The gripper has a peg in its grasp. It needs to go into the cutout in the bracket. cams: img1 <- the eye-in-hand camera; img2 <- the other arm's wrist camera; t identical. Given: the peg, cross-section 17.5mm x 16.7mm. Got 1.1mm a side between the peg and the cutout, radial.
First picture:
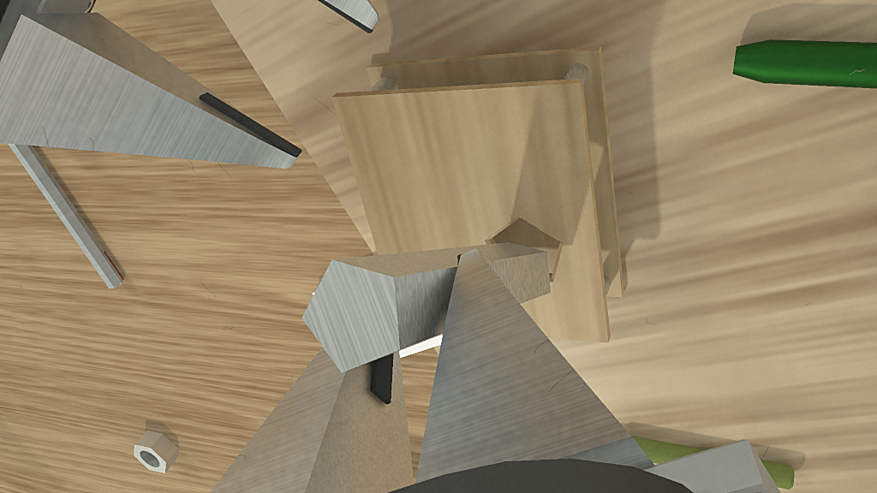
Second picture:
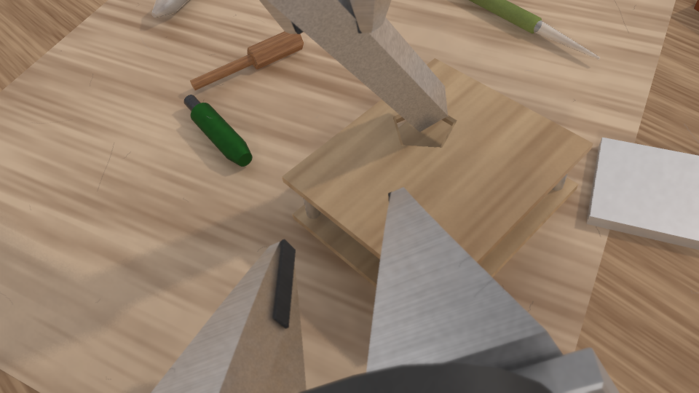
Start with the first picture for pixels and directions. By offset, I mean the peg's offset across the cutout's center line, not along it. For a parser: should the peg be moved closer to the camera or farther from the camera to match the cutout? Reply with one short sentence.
It should be moved closer to the camera.

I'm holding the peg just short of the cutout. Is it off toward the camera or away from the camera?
It's off away from the camera.

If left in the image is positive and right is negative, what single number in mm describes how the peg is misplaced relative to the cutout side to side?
-1.8 mm

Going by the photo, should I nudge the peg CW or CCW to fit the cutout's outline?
Nudge it 24° CW.

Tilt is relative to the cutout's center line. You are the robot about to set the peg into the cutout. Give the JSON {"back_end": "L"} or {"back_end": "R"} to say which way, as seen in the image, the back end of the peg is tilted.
{"back_end": "L"}

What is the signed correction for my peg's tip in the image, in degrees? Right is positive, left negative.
-13°

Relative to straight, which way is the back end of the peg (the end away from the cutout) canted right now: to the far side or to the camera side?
Camera side
